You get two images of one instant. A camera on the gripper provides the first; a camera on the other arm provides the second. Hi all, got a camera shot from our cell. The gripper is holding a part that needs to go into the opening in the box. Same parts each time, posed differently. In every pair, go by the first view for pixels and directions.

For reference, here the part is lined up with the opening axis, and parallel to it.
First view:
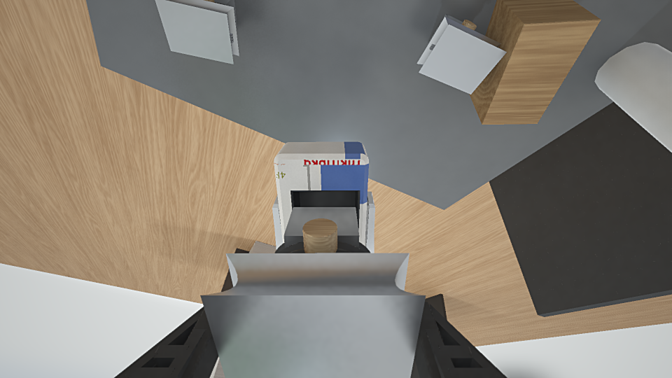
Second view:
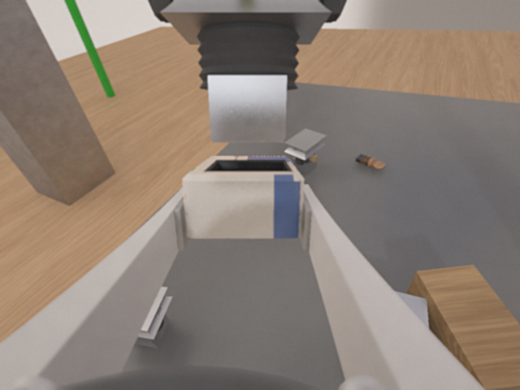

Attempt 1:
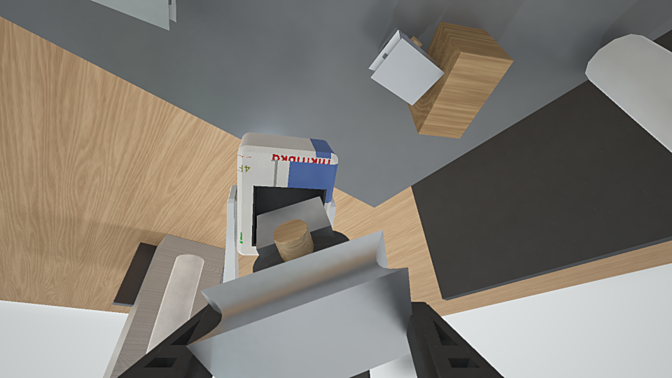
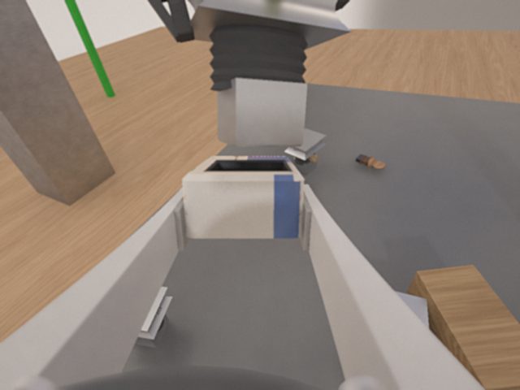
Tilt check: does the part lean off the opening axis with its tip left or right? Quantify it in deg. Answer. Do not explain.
left, 1 degree

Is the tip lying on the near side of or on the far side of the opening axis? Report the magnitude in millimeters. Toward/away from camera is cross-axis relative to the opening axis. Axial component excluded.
far side, 0.6 mm

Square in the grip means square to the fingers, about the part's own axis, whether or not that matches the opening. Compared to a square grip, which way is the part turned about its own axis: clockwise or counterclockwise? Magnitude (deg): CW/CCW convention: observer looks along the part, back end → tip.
counterclockwise, 12 degrees

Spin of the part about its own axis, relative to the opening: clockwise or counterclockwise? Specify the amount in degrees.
counterclockwise, 22 degrees

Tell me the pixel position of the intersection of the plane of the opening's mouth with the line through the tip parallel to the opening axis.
(295, 218)

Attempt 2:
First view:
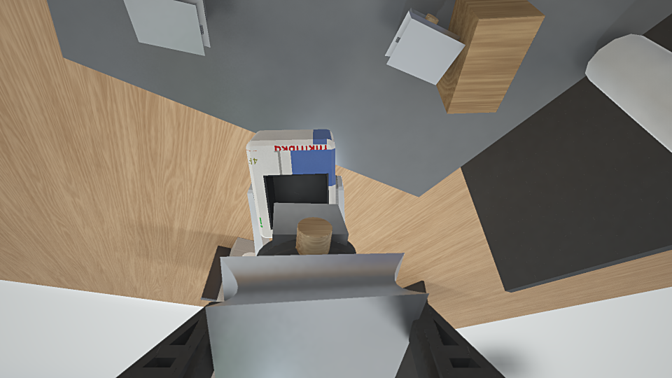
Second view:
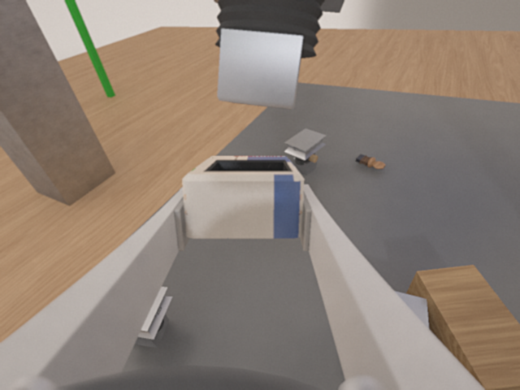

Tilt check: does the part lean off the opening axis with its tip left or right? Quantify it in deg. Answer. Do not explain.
left, 7 degrees

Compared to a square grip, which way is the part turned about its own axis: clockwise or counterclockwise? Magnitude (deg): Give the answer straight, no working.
clockwise, 8 degrees

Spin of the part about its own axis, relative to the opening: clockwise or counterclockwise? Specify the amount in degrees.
clockwise, 8 degrees

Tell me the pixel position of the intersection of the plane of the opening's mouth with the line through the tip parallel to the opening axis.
(306, 202)

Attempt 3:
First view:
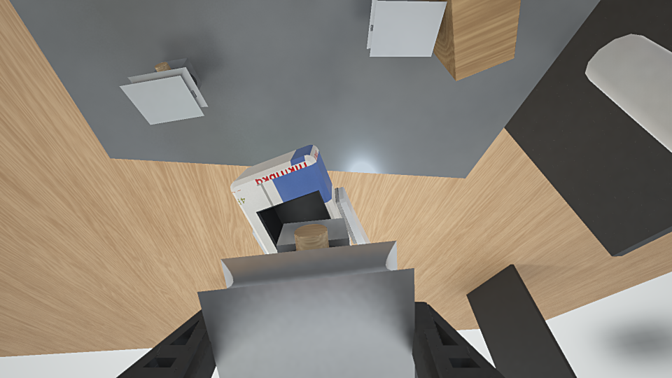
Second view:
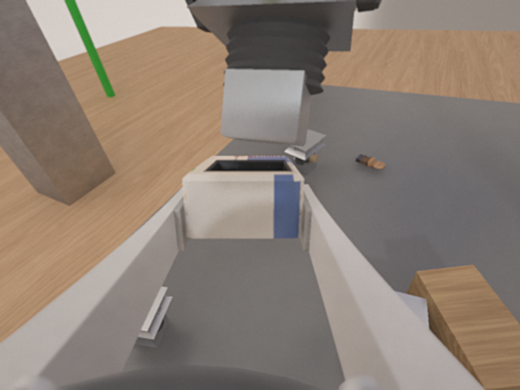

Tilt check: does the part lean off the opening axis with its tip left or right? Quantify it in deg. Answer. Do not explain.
left, 2 degrees

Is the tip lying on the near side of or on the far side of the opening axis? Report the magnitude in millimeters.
far side, 2.2 mm

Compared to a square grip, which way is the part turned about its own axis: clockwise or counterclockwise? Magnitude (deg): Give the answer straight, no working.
counterclockwise, 4 degrees

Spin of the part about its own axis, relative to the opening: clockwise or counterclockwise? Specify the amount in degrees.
clockwise, 16 degrees

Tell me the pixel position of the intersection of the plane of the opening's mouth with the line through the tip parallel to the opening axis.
(318, 235)

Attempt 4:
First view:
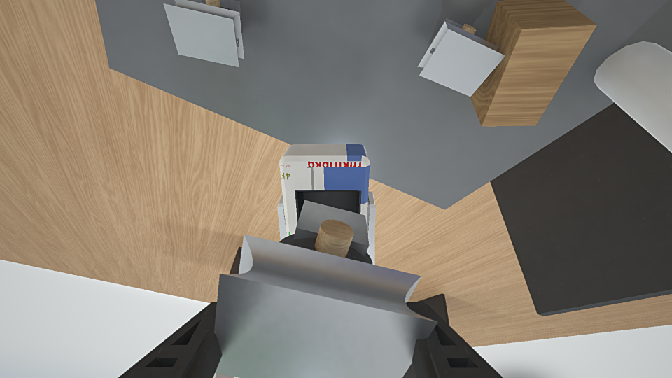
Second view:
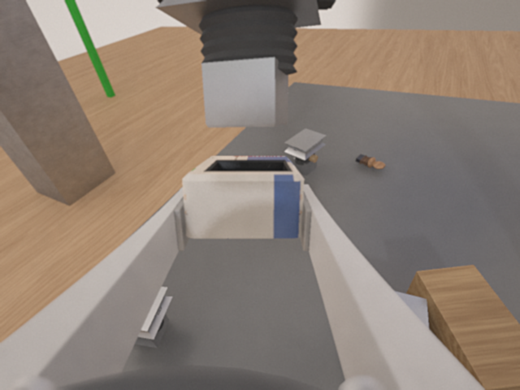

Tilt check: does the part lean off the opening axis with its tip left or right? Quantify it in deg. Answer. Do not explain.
right, 1 degree

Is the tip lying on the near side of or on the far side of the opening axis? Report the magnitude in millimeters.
near side, 3.3 mm

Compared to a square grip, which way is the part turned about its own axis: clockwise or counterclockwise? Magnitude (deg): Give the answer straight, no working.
clockwise, 15 degrees

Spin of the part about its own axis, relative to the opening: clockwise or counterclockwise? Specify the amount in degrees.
clockwise, 15 degrees

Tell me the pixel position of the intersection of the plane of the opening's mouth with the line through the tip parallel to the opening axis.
(329, 214)
